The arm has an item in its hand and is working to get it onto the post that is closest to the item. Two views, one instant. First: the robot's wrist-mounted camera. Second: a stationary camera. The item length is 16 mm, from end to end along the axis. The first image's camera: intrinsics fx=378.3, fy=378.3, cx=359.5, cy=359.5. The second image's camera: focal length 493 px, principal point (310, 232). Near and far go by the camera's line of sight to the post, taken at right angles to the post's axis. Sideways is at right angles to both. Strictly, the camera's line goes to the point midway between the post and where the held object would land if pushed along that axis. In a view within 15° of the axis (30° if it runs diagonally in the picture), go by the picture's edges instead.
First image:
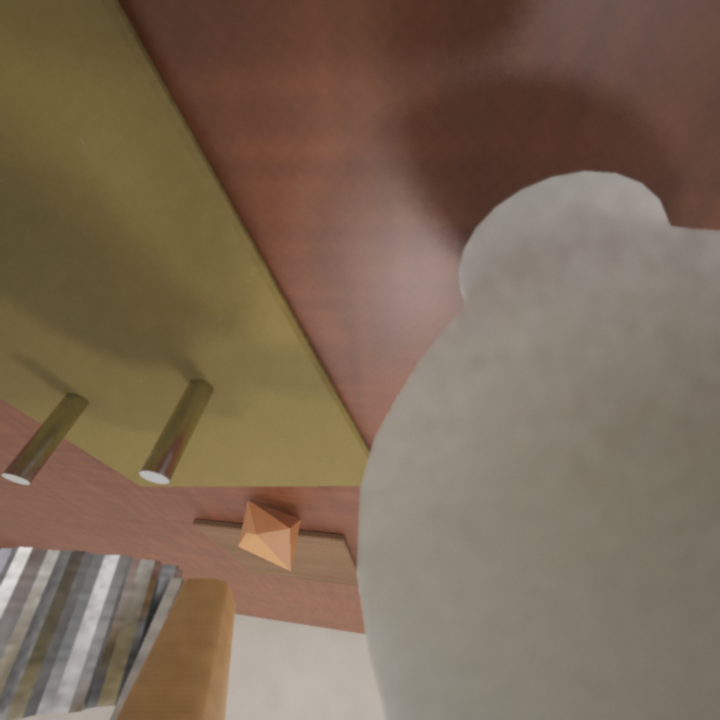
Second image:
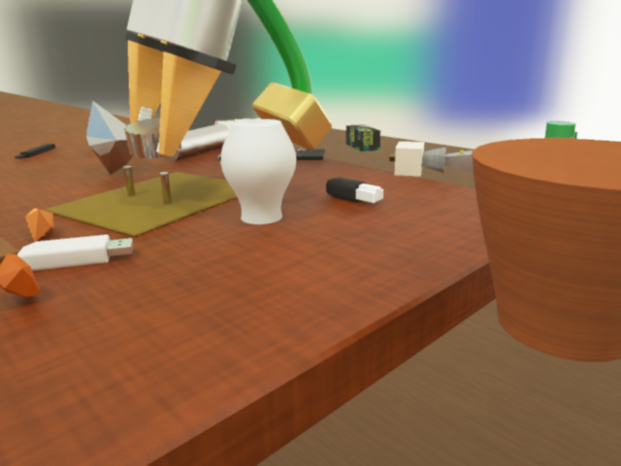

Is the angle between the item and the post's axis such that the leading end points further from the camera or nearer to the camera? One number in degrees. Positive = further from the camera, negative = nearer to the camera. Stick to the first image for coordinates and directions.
-1
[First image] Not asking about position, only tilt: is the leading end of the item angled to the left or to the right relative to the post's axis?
left
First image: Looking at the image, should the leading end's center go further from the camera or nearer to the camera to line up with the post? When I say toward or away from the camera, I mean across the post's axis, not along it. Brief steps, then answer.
The first image: leading end at (68, 565), post at (154, 477)
The second image: leading end at (155, 149), post at (164, 173)
Let g be the gap along the axis, d the offset away from the first image's camera, and s the offset to the right in the first image
s ≈ -5.4 mm
In the first image it looks 16.2 mm out along the axis: 0.95 g + 0.3 d + 0.01 s = 16.2
In the second image it looks -3.3 mm across the axis (right is positive): -0.98 d - 0.2 s = -3.3
Solving: g = 15.7 mm, d = 4.5 mm
=> nearer
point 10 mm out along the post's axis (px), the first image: (125, 533)
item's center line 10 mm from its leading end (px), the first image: (37, 642)
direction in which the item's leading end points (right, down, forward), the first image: [0.00, -0.82, 0.58]
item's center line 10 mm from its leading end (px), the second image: (153, 134)
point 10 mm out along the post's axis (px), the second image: (162, 158)
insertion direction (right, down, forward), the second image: [0.02, 0.93, 0.36]
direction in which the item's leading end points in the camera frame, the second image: [0.02, 0.86, 0.51]
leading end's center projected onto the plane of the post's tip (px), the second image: (158, 171)
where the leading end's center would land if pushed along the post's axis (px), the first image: (121, 474)
